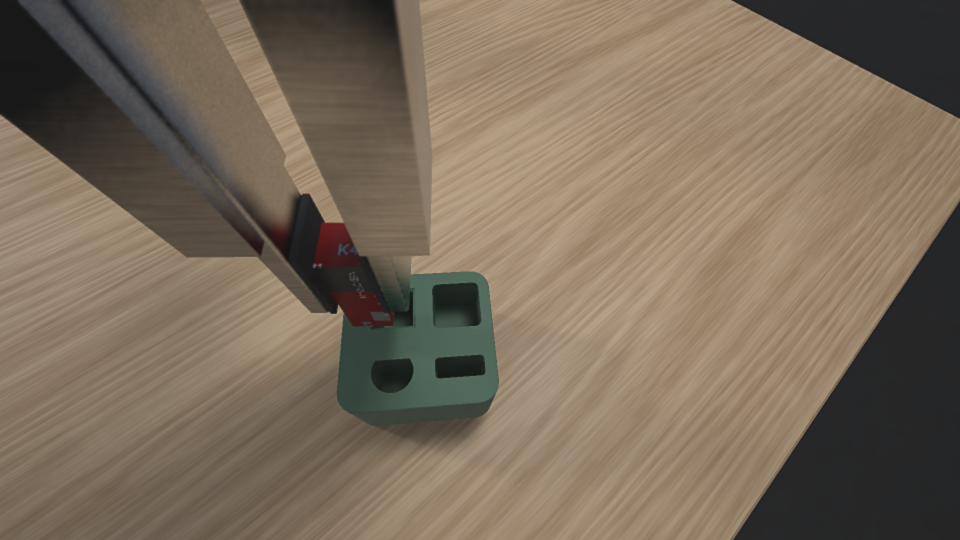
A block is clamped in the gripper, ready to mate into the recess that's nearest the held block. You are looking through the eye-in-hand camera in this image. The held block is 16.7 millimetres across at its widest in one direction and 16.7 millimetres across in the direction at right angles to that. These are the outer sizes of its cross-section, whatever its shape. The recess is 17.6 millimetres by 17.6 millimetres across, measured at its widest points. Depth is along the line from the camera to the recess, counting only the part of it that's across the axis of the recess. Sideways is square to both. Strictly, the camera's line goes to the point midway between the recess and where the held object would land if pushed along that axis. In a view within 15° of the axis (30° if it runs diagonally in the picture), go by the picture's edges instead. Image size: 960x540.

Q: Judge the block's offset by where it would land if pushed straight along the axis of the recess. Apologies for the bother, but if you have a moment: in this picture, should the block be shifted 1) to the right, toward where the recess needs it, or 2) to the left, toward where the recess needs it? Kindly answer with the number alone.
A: 1
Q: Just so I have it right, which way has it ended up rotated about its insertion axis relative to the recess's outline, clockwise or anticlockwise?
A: Clockwise
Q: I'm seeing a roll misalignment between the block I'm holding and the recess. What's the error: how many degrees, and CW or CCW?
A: 3° CW
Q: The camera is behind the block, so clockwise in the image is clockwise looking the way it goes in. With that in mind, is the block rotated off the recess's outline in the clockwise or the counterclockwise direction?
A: It's rotated off in the clockwise direction.
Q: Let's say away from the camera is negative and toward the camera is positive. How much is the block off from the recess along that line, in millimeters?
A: +1.5 mm
